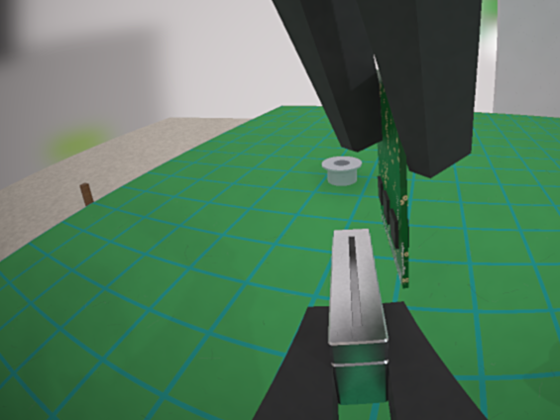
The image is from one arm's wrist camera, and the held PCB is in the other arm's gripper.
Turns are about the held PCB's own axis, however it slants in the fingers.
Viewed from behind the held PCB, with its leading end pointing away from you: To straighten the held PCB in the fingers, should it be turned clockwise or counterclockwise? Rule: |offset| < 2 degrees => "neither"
Counterclockwise

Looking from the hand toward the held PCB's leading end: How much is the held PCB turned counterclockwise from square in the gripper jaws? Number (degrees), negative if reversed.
-27

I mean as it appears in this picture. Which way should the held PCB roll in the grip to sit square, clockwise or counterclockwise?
Counterclockwise
